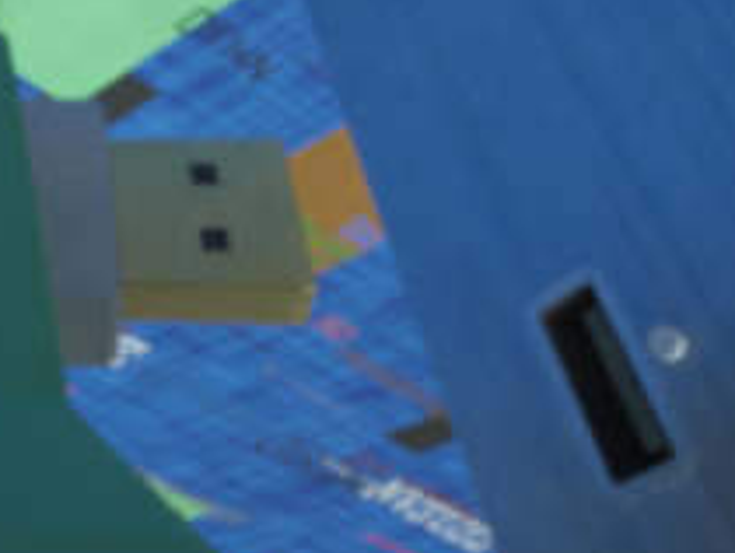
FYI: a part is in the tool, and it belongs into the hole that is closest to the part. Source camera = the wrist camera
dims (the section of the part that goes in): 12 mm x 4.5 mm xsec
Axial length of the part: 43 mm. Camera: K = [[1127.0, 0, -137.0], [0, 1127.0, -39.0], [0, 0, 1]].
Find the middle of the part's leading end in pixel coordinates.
[294, 228]
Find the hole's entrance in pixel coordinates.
[602, 379]
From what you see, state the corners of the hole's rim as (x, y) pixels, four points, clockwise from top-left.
[536, 312], [590, 278], [679, 457], [614, 488]
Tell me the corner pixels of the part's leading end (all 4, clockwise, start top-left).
[282, 136], [319, 287], [308, 327], [273, 177]
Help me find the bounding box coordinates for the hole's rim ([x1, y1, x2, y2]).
[536, 278, 679, 488]
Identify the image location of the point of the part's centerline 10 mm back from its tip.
[140, 226]
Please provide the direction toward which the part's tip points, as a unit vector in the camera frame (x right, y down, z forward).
[0.99, -0.02, -0.14]
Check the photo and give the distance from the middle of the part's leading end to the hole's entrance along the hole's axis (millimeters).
21.8
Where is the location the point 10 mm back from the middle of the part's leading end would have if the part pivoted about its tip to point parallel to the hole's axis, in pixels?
[165, 187]
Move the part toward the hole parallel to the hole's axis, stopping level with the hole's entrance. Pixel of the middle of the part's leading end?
[551, 308]
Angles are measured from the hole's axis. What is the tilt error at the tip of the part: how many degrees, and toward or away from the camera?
24° toward the camera
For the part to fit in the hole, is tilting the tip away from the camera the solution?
Yes
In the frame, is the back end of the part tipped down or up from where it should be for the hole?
down
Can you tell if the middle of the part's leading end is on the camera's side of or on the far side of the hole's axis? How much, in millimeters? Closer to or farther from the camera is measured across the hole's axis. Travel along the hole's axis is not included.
4.8 mm to the far side
